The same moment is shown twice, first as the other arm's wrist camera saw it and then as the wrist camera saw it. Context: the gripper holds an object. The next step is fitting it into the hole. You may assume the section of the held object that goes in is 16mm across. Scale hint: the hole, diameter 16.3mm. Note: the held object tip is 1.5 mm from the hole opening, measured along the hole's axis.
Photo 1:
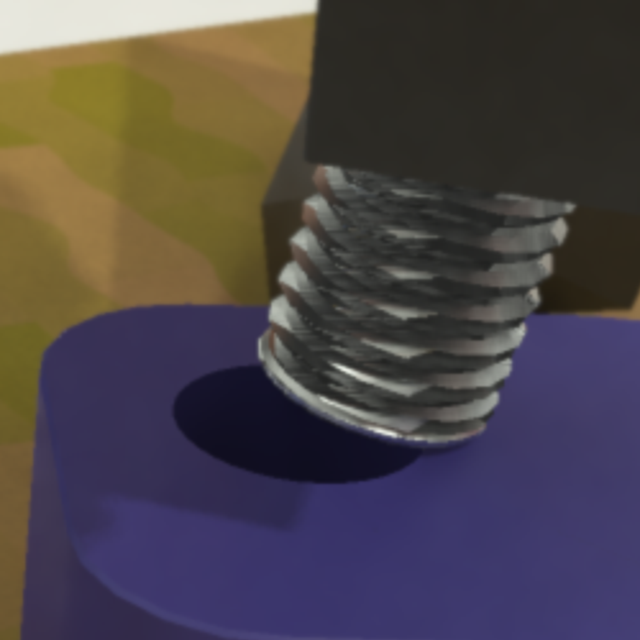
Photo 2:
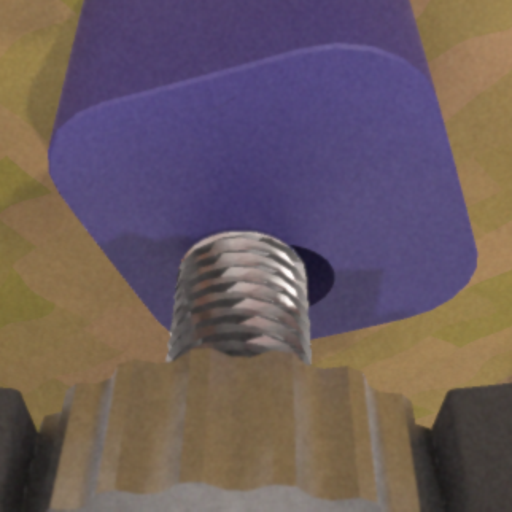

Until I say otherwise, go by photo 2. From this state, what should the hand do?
Swing the object's back end 11° away from the viewer, pivoting on its tip. Shift the object 3.6 mm to the right and 4.0 mm away from the viewer. Then slide it straight in.
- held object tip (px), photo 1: (370, 387)
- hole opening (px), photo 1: (298, 421)
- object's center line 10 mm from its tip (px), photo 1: (418, 256)
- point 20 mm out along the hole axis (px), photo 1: (331, 140)
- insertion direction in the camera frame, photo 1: [-0.01, 0.92, 0.39]
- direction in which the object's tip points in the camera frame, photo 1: [-0.19, 0.88, 0.43]
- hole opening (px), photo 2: (270, 281)
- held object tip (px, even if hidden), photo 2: (241, 273)
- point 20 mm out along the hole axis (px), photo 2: (275, 420)
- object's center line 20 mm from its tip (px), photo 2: (237, 400)
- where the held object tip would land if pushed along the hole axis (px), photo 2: (241, 263)
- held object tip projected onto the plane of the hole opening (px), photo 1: (367, 408)
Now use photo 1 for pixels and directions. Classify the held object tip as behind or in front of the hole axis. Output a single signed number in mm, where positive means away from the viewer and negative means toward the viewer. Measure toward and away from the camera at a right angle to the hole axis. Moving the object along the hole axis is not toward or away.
3.3
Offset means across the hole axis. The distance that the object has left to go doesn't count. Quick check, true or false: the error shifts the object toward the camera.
False
